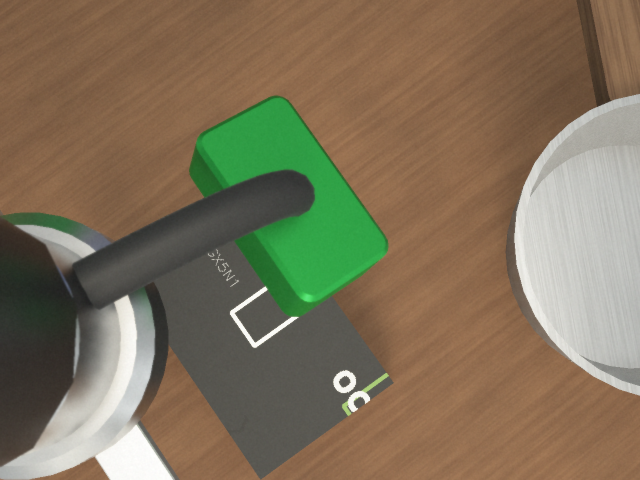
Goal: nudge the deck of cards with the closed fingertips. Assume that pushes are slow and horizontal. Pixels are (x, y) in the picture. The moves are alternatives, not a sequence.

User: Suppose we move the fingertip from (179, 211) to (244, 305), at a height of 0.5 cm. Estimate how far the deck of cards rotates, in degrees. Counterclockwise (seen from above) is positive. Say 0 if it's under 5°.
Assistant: 0

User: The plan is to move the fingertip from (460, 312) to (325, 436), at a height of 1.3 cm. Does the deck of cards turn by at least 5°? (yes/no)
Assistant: yes

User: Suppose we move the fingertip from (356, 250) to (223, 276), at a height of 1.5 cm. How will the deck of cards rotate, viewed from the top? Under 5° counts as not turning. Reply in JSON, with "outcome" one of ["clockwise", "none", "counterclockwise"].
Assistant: {"outcome": "counterclockwise"}

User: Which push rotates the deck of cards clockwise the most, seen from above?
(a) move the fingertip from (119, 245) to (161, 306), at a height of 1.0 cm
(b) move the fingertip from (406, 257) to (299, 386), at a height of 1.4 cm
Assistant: (b)

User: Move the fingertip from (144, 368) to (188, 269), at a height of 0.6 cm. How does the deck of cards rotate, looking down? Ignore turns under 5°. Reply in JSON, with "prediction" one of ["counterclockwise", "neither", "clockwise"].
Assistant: {"prediction": "clockwise"}

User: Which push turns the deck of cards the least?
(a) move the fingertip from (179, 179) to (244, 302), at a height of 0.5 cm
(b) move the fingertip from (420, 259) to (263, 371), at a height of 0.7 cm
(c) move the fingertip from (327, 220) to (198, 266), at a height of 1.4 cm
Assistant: (a)

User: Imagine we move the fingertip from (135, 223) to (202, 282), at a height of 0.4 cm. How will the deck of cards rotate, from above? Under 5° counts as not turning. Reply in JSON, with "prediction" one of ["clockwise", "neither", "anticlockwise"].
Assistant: {"prediction": "neither"}

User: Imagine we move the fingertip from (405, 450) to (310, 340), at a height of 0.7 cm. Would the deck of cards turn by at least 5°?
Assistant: Yes

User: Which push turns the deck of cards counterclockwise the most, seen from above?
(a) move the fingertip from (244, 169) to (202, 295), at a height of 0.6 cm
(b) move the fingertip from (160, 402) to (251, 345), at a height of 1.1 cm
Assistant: (a)

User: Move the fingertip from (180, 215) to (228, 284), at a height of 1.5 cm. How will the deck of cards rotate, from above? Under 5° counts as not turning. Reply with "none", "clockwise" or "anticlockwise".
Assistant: none

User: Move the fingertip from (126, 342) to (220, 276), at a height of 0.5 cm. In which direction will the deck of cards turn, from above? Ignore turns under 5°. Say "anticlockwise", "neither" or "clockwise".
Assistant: clockwise

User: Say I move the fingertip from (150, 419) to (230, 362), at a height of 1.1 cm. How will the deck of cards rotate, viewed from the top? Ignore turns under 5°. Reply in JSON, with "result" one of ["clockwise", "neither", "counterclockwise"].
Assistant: {"result": "neither"}

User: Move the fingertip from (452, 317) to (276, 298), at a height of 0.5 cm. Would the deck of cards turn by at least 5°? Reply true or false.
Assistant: true
